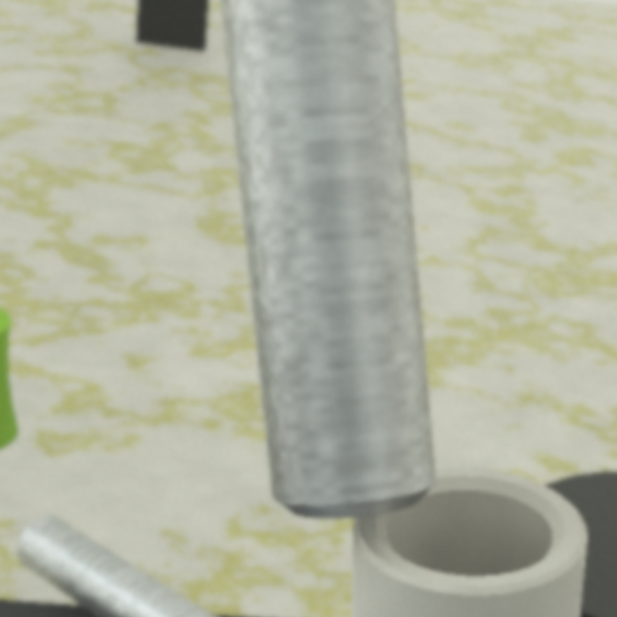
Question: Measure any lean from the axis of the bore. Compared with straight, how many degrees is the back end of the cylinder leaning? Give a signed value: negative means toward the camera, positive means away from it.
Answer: +20°
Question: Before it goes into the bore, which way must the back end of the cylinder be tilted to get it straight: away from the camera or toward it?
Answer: The back end must be tilted 20° toward the camera.
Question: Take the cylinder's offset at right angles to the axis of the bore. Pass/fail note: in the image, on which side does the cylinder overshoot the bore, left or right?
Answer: Left
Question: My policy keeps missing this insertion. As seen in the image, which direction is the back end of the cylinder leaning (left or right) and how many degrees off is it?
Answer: Left, 7 degrees
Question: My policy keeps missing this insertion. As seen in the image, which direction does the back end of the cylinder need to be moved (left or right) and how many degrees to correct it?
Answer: Right, 7 degrees
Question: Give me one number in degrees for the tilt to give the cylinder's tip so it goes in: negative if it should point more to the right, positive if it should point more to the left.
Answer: +7°
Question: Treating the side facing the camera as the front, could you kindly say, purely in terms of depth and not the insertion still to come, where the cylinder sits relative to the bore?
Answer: In front of it
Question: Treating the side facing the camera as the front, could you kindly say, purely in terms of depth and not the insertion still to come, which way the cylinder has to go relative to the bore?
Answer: Toward the back
